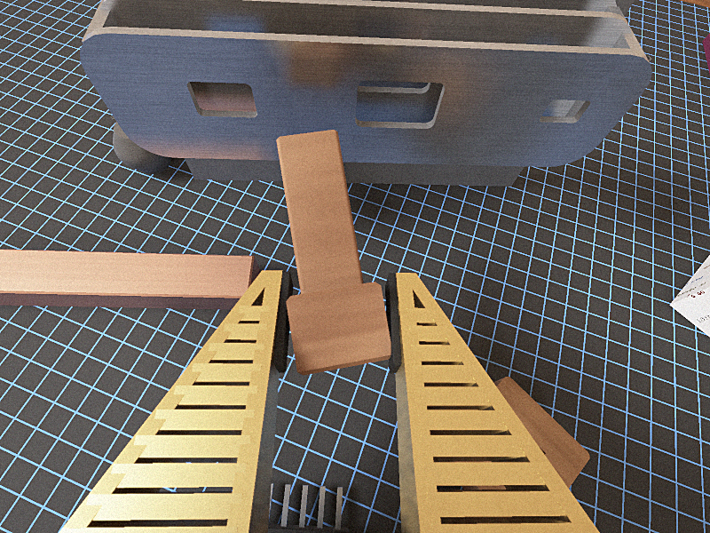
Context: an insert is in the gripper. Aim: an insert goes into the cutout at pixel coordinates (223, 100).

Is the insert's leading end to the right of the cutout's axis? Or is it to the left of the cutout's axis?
Right

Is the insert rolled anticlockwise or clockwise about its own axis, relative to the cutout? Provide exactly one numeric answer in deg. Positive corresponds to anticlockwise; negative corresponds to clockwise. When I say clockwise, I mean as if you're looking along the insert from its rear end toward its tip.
0

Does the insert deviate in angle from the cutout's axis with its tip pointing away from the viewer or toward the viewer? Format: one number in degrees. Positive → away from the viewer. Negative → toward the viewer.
-19

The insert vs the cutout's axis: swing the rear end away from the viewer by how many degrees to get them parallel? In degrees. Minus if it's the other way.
-19

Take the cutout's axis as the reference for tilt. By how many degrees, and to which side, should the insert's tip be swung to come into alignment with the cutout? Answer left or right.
15 degrees, right

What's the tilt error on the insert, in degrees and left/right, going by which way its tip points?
15° left
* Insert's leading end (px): [307, 139]
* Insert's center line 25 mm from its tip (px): [324, 243]
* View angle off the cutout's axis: 43°
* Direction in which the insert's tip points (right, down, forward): [-0.17, -0.98, 0.06]
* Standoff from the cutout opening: 12 mm
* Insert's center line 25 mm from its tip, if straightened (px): [302, 230]
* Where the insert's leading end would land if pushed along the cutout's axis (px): [309, 103]
